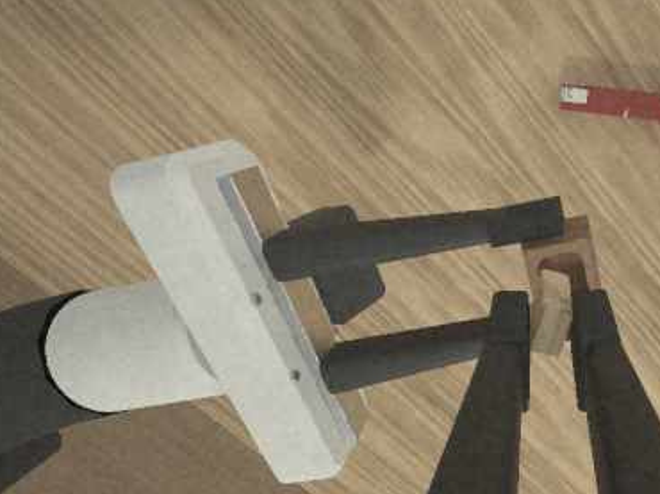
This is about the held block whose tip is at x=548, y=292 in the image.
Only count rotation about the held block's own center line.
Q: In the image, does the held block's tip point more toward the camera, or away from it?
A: Away
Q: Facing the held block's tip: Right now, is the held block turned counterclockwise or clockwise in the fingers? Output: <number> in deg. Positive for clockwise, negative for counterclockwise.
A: -17
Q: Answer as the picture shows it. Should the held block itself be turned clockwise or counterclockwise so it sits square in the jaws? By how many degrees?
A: Counterclockwise, 17°
